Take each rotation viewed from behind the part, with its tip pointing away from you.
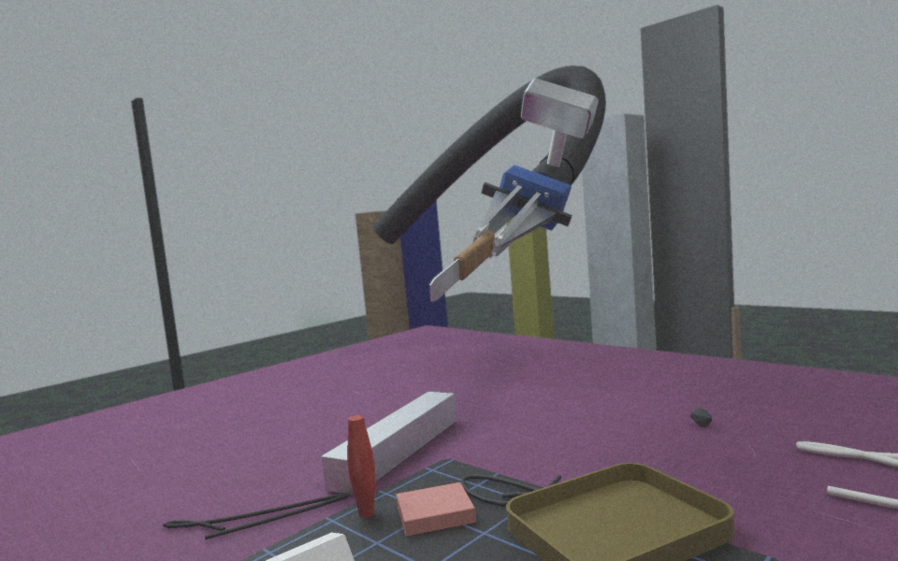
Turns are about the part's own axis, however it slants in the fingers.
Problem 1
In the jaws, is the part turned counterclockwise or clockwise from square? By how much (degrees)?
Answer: 16 degrees clockwise
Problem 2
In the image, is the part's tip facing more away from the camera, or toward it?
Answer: toward
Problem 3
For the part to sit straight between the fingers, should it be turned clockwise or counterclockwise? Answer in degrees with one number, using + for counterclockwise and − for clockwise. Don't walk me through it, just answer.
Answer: +16
